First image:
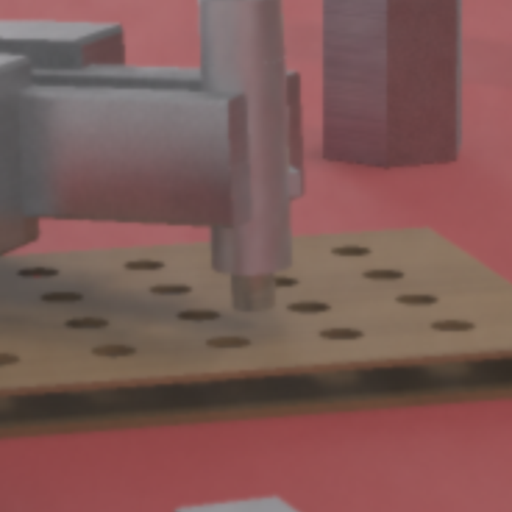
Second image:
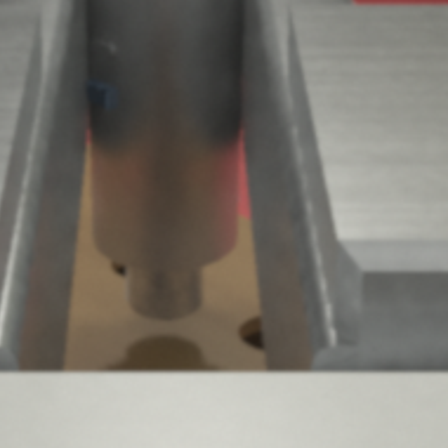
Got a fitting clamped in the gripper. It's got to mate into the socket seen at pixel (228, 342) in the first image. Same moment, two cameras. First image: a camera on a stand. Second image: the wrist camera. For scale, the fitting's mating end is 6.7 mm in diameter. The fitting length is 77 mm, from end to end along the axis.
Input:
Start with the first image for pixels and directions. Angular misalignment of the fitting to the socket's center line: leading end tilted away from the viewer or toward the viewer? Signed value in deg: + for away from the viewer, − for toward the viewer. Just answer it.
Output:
-1
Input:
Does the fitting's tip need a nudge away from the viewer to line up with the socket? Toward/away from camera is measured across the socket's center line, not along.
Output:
No
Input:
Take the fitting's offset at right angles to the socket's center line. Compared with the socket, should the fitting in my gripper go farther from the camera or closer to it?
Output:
It should go closer to the camera.
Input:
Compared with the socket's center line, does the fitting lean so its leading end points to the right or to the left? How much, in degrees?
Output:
Right, 2 degrees
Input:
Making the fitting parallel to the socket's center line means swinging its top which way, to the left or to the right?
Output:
Right
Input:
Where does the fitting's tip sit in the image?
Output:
(253, 306)
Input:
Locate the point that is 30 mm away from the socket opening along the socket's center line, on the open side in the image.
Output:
(227, 145)
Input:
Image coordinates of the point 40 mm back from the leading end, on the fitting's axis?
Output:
(242, 46)
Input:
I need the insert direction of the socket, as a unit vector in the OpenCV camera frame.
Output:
[0.01, 0.99, 0.14]
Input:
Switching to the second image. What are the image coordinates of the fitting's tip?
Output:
(165, 301)
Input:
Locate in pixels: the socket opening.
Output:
(277, 332)
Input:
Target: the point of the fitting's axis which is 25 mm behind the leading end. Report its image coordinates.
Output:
(165, 29)
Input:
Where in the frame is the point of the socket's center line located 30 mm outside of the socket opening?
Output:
(285, 3)
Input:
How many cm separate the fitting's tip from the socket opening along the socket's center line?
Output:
0.3 cm
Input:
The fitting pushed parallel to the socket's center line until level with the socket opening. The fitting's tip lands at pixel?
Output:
(165, 334)
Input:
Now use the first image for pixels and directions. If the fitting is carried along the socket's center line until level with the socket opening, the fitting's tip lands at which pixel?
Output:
(254, 327)
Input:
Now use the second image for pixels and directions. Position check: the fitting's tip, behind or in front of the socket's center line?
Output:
In front
